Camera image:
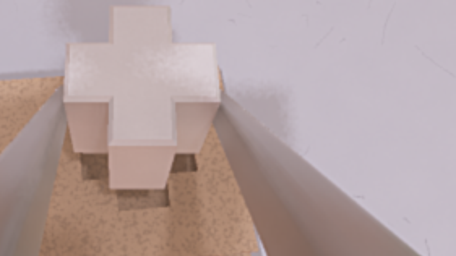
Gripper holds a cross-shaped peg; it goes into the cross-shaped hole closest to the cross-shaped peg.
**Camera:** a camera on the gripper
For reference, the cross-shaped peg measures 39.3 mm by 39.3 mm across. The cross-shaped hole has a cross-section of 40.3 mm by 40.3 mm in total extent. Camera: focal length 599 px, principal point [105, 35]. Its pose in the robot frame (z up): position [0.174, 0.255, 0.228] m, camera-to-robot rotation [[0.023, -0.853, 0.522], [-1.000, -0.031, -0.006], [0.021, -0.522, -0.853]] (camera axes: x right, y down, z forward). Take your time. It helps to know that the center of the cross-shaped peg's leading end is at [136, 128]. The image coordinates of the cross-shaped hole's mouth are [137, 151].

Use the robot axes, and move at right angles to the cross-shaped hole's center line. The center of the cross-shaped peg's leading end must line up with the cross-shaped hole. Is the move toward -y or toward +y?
-y
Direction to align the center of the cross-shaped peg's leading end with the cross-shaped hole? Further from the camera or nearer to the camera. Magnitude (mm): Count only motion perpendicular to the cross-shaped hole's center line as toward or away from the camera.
0.1 mm nearer
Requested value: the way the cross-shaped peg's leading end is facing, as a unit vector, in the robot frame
[0.07, -0.04, -1.00]
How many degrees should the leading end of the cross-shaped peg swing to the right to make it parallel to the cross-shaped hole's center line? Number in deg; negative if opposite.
-1
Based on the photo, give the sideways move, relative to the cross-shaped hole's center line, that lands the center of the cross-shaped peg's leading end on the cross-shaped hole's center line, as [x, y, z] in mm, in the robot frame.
[-0.4, -1.7, 0.0]
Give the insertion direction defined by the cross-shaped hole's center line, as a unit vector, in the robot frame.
[0.00, 0.00, -1.00]
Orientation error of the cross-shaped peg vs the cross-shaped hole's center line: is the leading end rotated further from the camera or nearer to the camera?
further
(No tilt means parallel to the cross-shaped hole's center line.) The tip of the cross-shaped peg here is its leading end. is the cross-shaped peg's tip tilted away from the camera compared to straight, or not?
yes
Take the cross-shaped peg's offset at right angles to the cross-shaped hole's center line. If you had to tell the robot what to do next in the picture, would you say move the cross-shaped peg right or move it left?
I'd say move it right.
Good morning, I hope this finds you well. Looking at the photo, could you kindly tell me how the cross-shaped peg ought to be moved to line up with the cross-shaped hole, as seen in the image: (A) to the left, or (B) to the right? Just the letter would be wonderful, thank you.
B
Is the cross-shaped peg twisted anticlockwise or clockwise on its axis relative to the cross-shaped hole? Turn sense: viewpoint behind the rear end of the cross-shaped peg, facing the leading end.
clockwise
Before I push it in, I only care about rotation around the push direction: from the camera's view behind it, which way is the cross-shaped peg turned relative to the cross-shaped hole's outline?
Clockwise
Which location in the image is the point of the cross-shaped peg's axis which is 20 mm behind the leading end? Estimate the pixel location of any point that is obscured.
[138, 106]
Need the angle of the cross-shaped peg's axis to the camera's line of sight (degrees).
19
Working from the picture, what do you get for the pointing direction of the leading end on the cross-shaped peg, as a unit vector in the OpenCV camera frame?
[0.02, 0.46, 0.89]
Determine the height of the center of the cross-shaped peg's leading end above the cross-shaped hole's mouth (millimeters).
19.5
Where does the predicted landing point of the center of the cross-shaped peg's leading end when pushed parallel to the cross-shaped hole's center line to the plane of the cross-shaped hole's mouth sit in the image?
[132, 150]
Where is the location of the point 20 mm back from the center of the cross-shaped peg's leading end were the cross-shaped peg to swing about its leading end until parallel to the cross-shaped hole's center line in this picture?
[140, 102]
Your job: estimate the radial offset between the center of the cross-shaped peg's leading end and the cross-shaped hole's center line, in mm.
1.8
